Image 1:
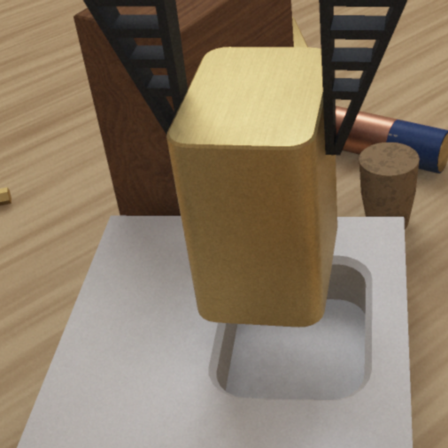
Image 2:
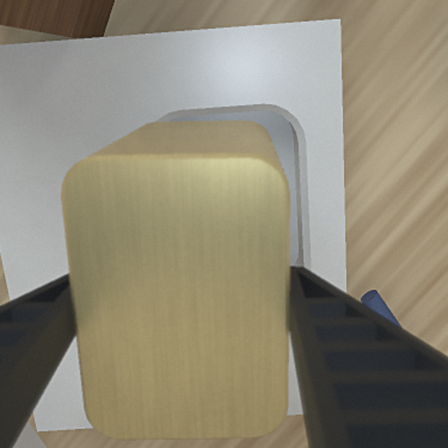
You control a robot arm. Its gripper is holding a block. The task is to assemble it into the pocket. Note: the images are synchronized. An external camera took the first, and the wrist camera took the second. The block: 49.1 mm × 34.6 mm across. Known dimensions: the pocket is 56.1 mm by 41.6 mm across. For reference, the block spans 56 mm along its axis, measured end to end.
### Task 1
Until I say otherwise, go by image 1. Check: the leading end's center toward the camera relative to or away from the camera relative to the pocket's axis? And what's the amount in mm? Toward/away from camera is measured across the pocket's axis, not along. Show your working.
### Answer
Image 1: leading end at (271, 265), pocket at (294, 320)
Image 2: leading end at (204, 217), pocket at (230, 212)
Let g be the gap along the axis, d the offset away from image 1's camera, and s the offset to the right in image 1
s ≈ -5.3 mm
In image 1 it looks 16.1 mm out along the axis: 0.71 g + 0.7 d + 0.01 s = 16.1
In image 2 it looks 1.9 mm out along the axis: 0.25 g - 0.92 d - 0.29 s = 1.9
Solving: g = 18.3 mm, d = 4.6 mm
Answer: Away, 4.6 mm
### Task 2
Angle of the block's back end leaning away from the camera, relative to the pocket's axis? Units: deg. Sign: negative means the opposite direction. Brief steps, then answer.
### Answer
If it were straight, the block would be seen about 49° from end-on
It's seen about 49° from end-on
Its back end leans 49 - 49 = 0°
Answer: 0
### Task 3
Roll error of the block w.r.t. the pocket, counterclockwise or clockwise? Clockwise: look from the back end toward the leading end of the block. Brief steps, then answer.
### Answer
Across its leading end, its midline runs from (214, 263) to (329, 268)
Matched to the pocket, that would run from (214, 265) to (329, 266)
So it's rolled about 3° clockwise
Answer: Clockwise
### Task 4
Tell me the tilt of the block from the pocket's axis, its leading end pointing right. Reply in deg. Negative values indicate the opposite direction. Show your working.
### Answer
Leading end at (271, 265)
50 mm back along its center line: (256, 113)
If it were straight, that would be at (257, 114)
The difference has a component of 0.5 px left
At about 4.03 px/mm, that's 0.5 / 4.03 = 0.1 mm
Its back end leans asin(0.1 / 50) = 0° that way
Answer: 0
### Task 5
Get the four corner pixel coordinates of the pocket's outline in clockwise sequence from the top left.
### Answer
(237, 258), (366, 259), (363, 396), (210, 392)
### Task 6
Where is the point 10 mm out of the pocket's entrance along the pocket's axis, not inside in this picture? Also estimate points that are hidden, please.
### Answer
(292, 296)
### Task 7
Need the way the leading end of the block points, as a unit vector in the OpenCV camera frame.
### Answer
[0.07, 0.77, 0.63]
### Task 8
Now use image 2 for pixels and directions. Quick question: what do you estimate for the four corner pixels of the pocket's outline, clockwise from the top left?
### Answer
(147, 119), (297, 108), (305, 297), (169, 306)
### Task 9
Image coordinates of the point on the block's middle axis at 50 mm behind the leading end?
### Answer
(184, 294)
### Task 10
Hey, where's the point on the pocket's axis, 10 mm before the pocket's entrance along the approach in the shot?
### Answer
(229, 221)
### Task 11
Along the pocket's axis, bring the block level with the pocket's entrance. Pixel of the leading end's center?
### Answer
(208, 201)
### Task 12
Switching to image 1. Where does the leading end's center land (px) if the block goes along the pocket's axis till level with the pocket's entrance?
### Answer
(275, 311)
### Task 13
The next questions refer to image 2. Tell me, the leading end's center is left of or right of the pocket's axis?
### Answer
Left
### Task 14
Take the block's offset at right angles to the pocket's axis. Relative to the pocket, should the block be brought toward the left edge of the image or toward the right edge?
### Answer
It should be brought toward the right edge.
